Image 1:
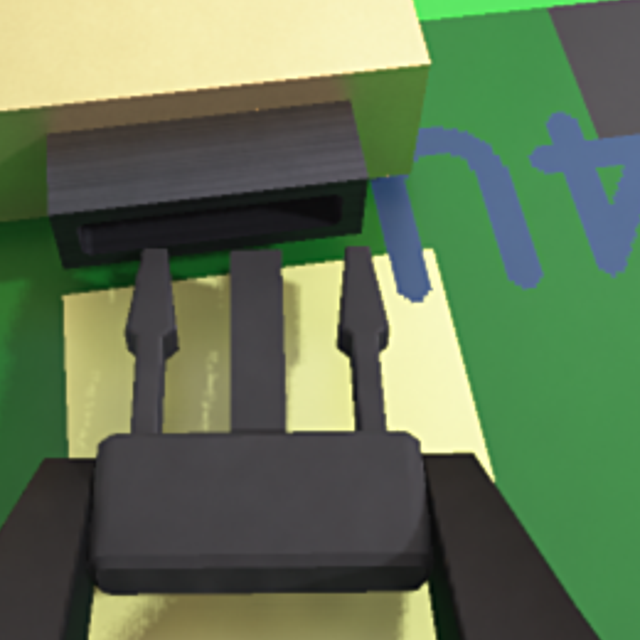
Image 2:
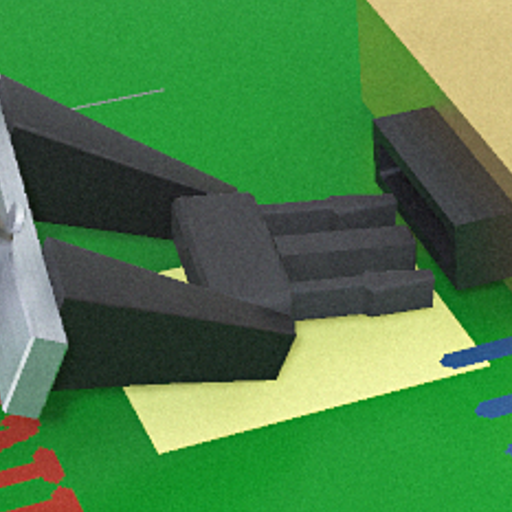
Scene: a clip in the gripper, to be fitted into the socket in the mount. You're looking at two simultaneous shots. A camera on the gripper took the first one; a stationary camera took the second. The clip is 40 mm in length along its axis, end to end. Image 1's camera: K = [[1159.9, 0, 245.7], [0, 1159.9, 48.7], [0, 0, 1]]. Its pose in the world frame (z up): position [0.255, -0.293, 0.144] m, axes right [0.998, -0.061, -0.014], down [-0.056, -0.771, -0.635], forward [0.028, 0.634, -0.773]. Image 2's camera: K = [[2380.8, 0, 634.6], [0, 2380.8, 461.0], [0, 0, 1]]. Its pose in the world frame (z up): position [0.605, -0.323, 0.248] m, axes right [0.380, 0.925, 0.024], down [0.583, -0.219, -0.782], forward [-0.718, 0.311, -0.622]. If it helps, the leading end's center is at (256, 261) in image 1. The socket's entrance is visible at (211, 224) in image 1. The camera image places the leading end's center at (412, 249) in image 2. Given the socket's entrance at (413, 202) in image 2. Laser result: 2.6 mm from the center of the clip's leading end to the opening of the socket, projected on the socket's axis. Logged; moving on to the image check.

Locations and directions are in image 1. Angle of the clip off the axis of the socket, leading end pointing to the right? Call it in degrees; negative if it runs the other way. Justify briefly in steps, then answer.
Leading end at (256, 261)
30 mm back along its center line: (259, 487)
If it were straight, that would be at (291, 493)
The difference has a component of 30.9 px to the left
At about 8.86 px/mm, that's 30.9 / 8.86 = 3.5 mm
Its rear end leans asin(3.5 / 30) = 7° that way, so its leading end points to the right
Answer: 7
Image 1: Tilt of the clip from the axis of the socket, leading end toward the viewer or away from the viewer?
Away
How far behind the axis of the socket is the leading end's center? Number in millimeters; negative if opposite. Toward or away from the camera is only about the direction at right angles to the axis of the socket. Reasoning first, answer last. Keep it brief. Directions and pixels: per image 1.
Image 1: leading end at (256, 261), socket at (211, 224)
Image 2: leading end at (412, 249), socket at (413, 202)
Let g be the gap along the axis, d the offset away from image 1's camera, and s the offset to the right in image 1
s ≈ 5.0 mm
In image 1 it looks 5.4 mm out along the axis: 0.86 g + 0.51 d - 0.01 s = 5.4
In image 2 it looks 8.0 mm across the axis (down is positive): 0.85 d + 0.52 s = 8.0
Solving: g = 2.6 mm, d = 6.4 mm
Answer: 6.4
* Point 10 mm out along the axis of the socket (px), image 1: (220, 295)
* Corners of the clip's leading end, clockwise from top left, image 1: (142, 248), (370, 245), (367, 274), (145, 277)
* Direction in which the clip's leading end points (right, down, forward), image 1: [-0.01, -0.71, 0.70]
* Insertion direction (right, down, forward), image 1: [-0.13, -0.77, 0.63]
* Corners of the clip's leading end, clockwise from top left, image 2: (392, 192), (434, 277), (432, 308), (390, 222)
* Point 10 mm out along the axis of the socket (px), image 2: (361, 215)
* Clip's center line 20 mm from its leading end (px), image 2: (302, 259)
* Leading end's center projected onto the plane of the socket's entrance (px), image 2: (425, 246)
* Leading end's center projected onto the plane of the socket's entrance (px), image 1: (253, 244)
